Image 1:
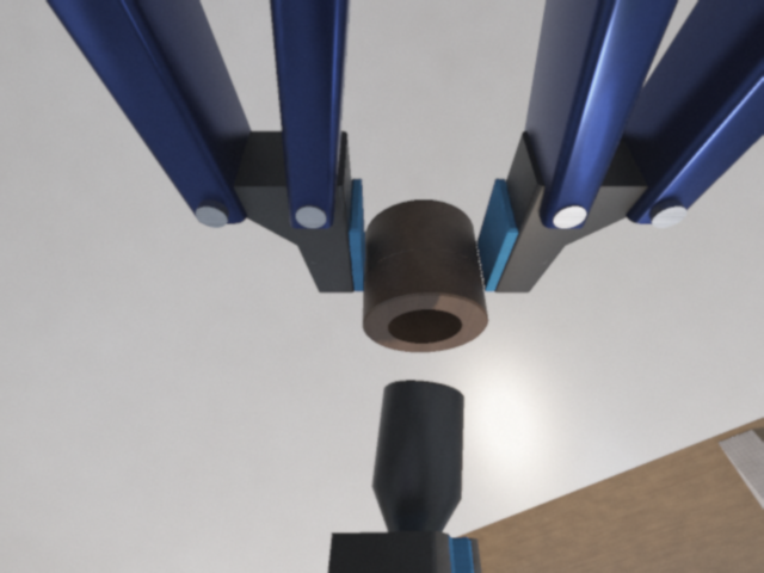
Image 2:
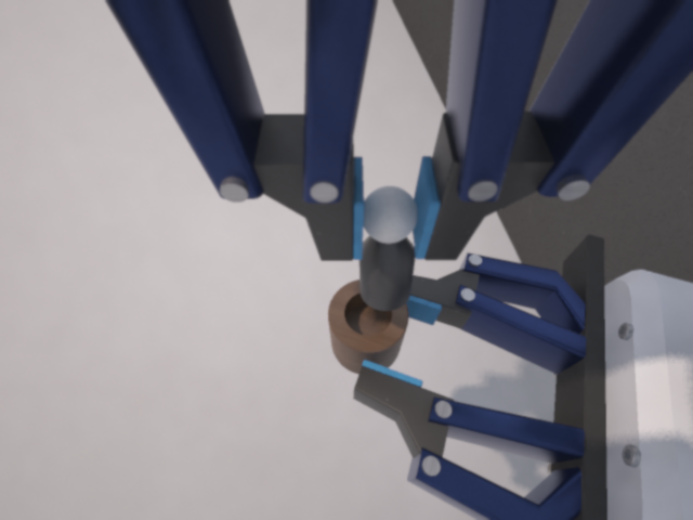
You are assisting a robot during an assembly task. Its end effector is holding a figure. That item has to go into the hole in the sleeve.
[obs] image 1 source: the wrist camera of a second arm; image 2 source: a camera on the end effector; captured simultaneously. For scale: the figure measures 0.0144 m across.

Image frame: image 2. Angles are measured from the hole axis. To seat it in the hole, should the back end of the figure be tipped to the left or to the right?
right

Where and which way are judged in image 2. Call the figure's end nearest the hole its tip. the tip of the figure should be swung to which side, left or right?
left

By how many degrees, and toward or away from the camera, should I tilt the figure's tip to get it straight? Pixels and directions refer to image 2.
8 degrees, away from the camera.

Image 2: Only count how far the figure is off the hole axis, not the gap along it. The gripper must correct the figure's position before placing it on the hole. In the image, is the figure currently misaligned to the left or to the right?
To the right

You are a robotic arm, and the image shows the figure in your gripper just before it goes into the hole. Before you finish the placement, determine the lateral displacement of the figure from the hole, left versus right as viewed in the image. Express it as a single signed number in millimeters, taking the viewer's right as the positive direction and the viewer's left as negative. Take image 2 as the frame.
+4 mm
